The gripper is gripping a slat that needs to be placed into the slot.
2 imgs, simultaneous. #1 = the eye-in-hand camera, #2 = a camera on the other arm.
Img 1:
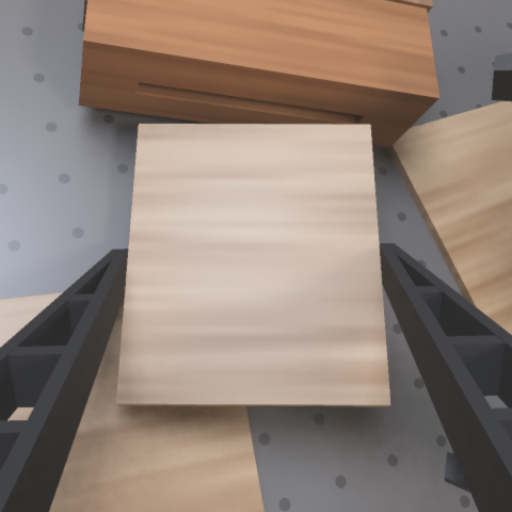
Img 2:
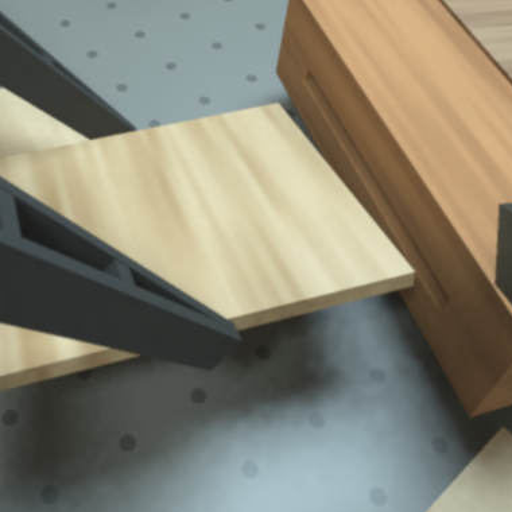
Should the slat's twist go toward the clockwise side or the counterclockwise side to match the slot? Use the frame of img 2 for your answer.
clockwise
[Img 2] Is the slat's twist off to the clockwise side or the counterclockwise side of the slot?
counterclockwise
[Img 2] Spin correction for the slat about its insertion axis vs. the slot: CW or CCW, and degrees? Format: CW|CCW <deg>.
CW 16
